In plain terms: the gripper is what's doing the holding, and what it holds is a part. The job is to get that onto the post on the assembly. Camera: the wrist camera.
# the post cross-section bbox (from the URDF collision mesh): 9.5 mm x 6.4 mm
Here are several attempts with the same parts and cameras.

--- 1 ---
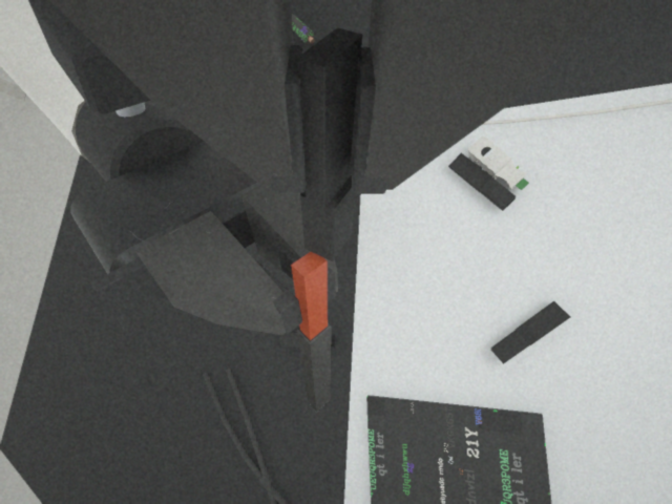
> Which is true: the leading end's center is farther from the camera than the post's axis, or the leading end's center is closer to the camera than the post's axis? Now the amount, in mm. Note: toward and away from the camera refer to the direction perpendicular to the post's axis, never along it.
Farther, 7.7 mm

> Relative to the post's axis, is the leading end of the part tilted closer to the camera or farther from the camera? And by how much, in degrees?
Farther, 4.3 degrees

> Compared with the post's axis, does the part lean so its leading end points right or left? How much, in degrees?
Left, 0.3 degrees
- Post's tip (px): [309, 262]
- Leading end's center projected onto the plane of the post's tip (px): [328, 244]

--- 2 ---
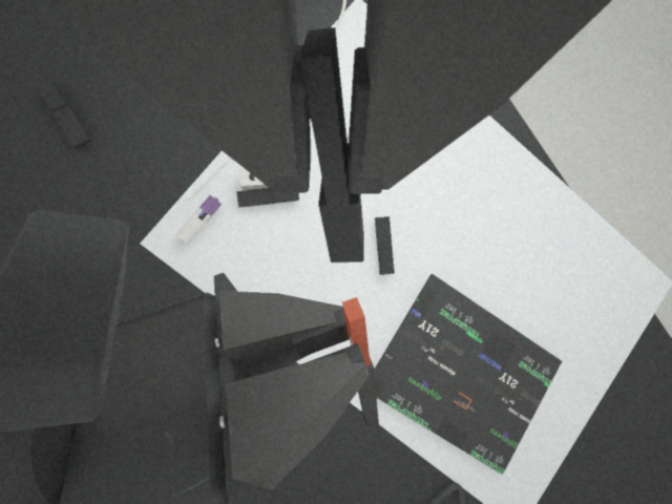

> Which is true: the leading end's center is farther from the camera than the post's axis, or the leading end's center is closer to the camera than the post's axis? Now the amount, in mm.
Farther, 5.2 mm

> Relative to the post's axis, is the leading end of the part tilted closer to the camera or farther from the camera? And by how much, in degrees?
Farther, 0.6 degrees

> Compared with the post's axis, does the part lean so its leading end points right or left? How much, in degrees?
Left, 0.1 degrees
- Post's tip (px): [353, 309]
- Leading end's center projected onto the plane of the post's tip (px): [354, 297]

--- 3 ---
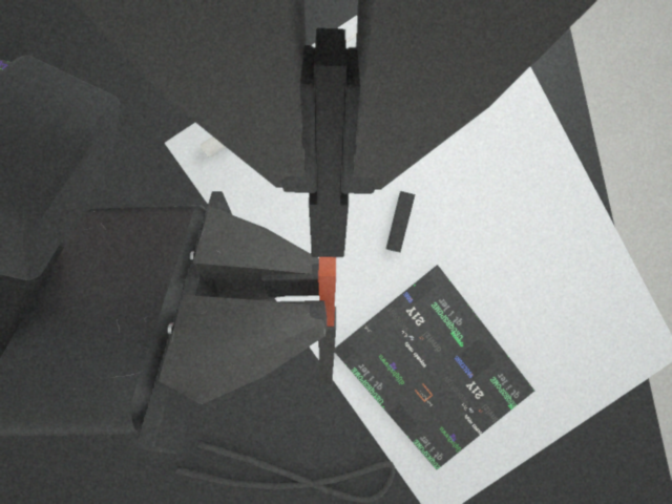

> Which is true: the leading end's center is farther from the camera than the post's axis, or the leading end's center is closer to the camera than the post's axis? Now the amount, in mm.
0.0 mm

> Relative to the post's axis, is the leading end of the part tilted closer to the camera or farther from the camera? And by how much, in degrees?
0.0 degrees

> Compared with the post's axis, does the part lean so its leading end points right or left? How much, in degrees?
0.0 degrees
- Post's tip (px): [327, 265]
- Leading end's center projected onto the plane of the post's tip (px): [327, 265]

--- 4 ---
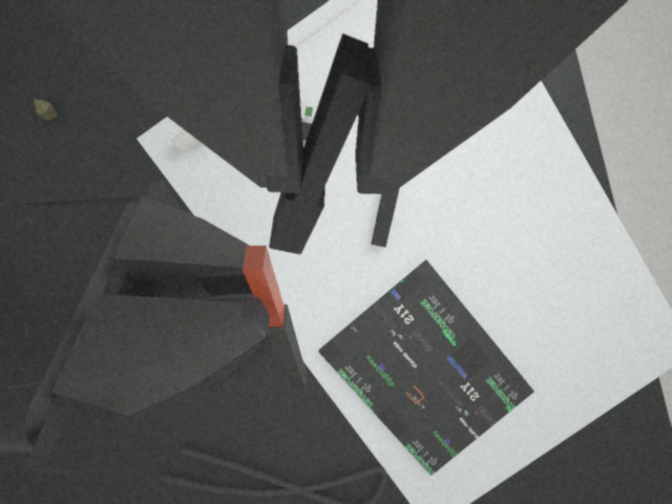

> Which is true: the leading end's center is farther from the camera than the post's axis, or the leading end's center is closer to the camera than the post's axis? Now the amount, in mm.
Farther, 3.8 mm

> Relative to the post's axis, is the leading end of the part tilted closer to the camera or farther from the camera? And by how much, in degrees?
Farther, 8.4 degrees

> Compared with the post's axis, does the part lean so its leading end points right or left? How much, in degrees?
Left, 18.2 degrees
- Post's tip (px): [254, 257]
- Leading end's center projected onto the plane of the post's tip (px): [287, 238]

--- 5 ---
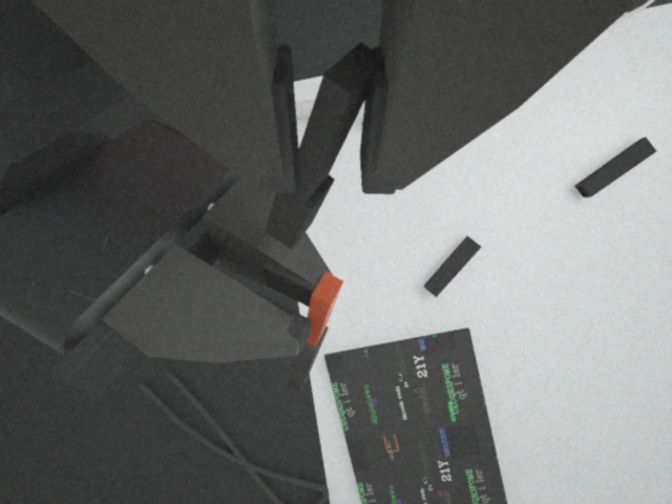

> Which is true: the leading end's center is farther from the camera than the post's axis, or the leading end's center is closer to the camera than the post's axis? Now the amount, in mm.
Farther, 19.4 mm

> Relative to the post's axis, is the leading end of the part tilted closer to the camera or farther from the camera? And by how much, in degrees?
Farther, 3.7 degrees

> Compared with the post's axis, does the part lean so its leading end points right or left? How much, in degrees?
Left, 10.2 degrees
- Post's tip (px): [328, 287]
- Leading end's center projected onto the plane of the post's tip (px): [289, 228]

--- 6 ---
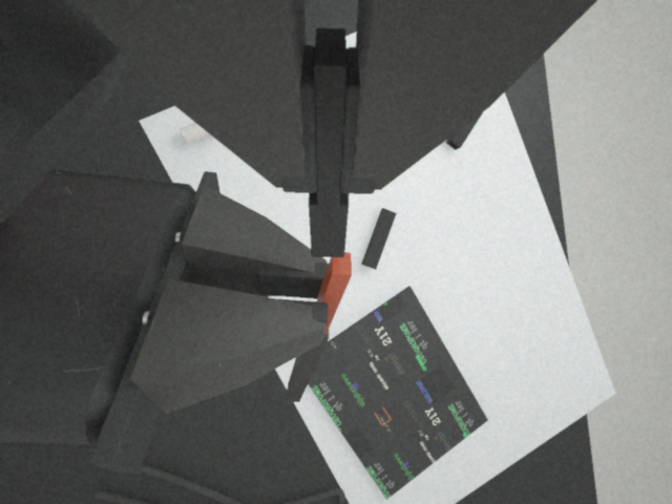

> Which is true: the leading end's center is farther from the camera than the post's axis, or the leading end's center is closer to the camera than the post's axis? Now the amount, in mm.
Farther, 4.1 mm

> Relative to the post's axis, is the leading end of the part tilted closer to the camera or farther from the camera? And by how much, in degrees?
Farther, 5.6 degrees

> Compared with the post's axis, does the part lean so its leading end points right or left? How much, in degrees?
Right, 9.1 degrees
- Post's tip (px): [342, 262]
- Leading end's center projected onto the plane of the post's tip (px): [326, 247]

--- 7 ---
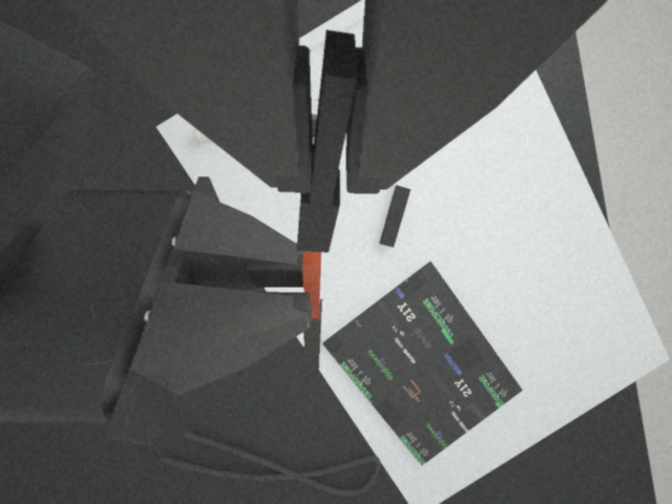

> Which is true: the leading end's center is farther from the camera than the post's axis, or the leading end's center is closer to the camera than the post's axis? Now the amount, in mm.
Farther, 2.0 mm

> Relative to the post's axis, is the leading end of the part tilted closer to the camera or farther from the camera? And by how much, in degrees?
Farther, 3.3 degrees

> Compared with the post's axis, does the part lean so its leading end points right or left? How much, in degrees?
Left, 4.7 degrees
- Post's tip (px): [312, 255]
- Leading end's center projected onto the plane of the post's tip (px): [313, 250]

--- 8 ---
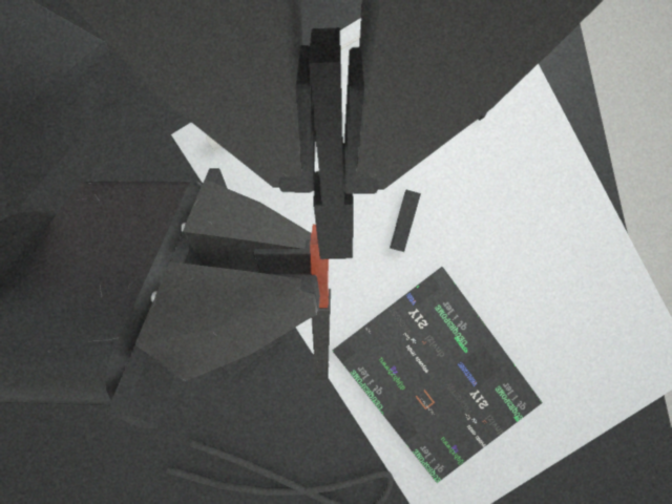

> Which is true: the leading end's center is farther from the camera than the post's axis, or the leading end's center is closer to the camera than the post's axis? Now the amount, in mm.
Closer, 6.6 mm

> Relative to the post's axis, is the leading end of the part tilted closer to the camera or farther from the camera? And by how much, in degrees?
Farther, 0.5 degrees

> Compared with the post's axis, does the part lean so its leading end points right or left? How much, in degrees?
Right, 3.7 degrees
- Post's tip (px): [320, 234]
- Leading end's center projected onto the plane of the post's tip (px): [336, 249]
